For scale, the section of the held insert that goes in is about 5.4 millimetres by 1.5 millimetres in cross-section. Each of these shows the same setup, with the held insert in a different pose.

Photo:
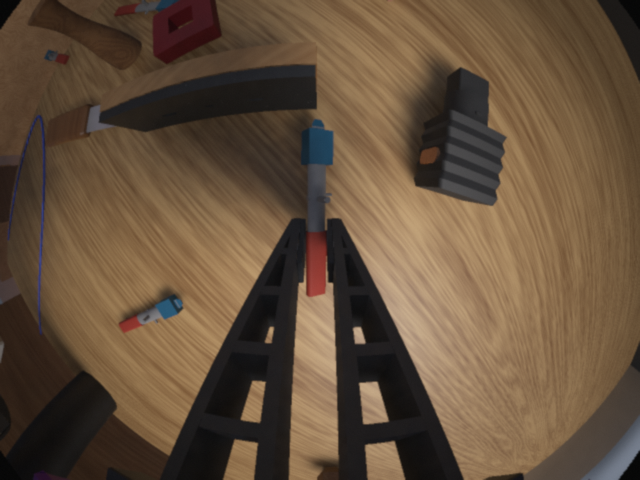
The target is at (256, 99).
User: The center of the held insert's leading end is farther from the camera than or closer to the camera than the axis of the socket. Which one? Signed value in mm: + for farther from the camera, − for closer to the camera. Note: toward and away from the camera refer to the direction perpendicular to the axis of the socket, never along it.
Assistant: 2.6

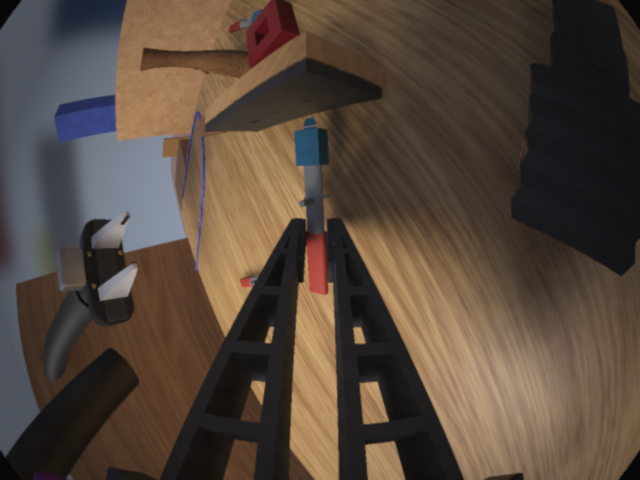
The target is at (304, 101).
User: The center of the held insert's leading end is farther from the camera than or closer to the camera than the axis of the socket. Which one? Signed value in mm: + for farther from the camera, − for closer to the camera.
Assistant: 1.0

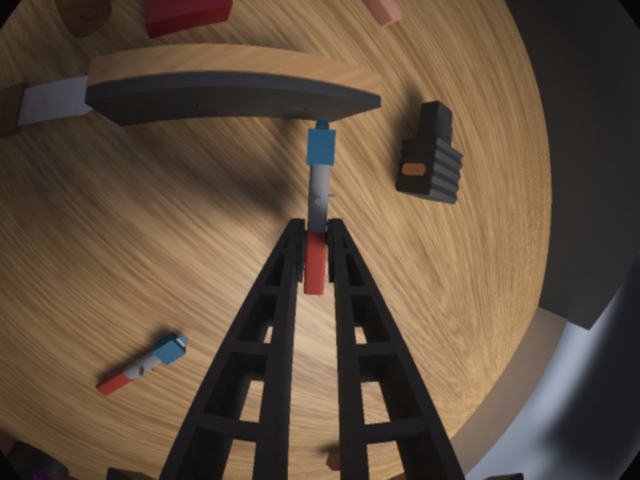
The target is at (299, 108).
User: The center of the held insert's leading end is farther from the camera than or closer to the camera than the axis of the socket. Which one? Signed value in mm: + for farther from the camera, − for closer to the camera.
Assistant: 5.4

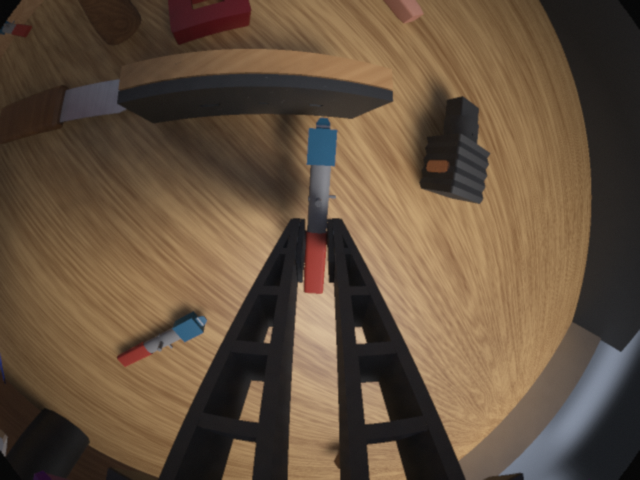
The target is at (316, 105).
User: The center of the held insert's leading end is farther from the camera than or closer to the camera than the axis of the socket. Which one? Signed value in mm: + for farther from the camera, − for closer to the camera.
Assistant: -2.0
